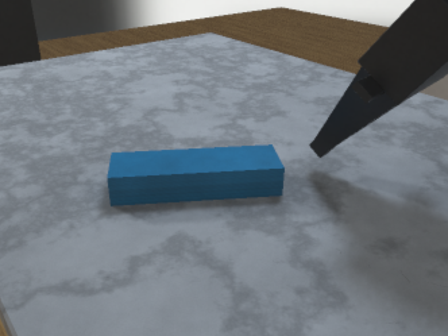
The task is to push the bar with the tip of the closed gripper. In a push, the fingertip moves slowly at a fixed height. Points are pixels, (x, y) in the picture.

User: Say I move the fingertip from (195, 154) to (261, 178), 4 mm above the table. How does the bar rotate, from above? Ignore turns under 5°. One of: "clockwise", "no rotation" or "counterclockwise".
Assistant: clockwise
